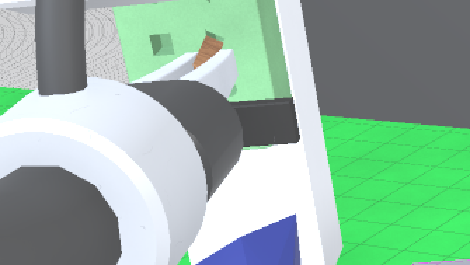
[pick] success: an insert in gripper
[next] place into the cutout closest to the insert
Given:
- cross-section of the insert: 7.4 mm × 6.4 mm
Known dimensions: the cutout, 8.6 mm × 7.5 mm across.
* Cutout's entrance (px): [213, 39]
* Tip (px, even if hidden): [213, 43]
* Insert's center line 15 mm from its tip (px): [208, 54]
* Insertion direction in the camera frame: [0.05, -0.46, 0.89]
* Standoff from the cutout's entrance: 6.9 mm
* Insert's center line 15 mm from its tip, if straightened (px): [204, 54]
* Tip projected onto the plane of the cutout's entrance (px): [217, 38]
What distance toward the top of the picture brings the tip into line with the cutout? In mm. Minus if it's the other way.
-0.4
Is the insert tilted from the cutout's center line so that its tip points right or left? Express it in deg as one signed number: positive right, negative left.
-7
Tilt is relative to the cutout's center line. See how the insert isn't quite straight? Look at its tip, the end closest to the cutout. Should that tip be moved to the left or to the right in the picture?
Right
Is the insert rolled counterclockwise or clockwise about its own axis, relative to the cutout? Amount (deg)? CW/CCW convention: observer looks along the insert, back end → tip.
0°
